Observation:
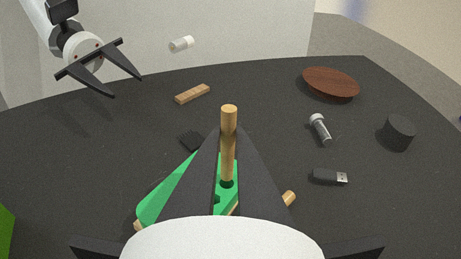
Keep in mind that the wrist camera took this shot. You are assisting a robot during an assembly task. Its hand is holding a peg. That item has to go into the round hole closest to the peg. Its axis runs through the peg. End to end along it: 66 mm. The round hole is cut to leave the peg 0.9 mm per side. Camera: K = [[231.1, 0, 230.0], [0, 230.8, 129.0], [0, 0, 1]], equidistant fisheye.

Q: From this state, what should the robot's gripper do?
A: Move the peg 5 mm closer to the camera. Then guide it straight in.
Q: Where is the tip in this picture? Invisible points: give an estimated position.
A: (226, 176)
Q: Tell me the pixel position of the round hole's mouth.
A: (226, 183)
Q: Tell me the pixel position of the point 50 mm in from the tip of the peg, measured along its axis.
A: (228, 127)
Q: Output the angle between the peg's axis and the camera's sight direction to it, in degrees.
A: 41 degrees
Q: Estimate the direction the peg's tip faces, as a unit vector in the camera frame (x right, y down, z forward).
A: [-0.03, 0.80, 0.61]
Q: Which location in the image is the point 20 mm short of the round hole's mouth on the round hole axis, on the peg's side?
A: (228, 166)
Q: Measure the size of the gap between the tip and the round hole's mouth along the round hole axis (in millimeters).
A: 3 mm
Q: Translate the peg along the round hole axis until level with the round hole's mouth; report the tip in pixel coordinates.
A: (226, 178)
